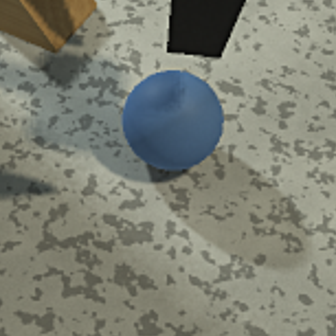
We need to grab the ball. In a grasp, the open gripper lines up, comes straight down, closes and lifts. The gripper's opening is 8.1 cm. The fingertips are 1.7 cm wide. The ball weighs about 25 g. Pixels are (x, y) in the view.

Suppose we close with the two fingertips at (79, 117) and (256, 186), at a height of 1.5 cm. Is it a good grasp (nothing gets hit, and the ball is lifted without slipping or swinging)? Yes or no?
Yes
